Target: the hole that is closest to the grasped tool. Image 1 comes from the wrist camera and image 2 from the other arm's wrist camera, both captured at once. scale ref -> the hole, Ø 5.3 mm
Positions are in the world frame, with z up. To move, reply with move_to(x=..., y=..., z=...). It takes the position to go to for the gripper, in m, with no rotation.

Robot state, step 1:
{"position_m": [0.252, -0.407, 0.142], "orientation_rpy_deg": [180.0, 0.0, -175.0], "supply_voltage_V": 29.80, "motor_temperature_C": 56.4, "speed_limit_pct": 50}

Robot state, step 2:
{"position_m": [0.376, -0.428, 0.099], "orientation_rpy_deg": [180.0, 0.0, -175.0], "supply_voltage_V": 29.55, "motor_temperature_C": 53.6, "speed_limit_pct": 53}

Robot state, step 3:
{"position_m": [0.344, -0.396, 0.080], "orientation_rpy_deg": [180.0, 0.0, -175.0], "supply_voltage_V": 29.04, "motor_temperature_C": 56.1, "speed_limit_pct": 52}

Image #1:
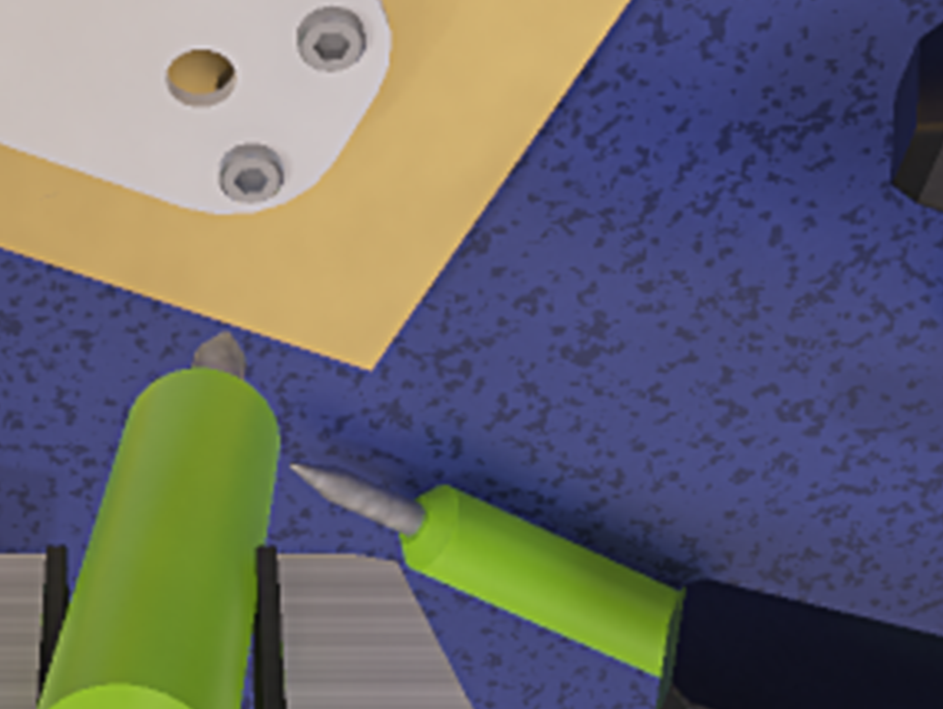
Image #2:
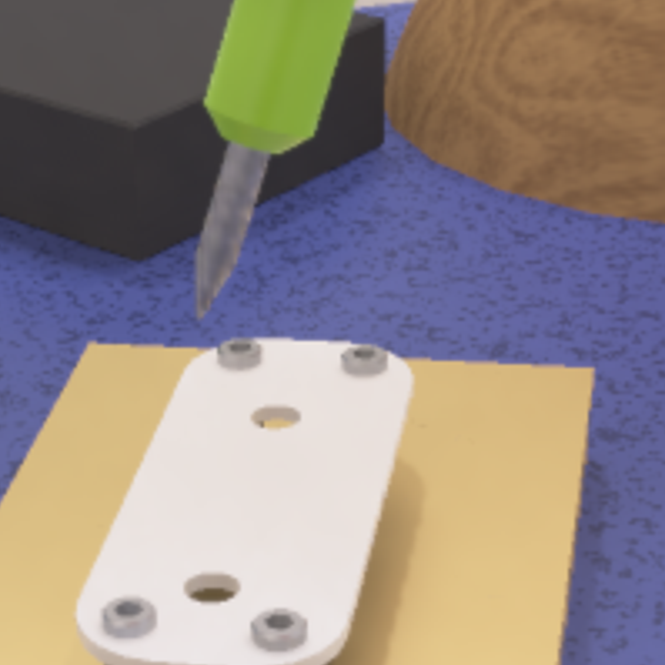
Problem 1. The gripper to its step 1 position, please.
move_to(x=0.252, y=-0.407, z=0.142)
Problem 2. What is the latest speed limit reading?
52%
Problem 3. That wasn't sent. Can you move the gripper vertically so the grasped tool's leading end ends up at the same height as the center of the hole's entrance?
move_to(x=0.344, y=-0.396, z=0.053)
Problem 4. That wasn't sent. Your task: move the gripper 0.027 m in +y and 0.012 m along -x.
move_to(x=0.332, y=-0.369, z=0.080)
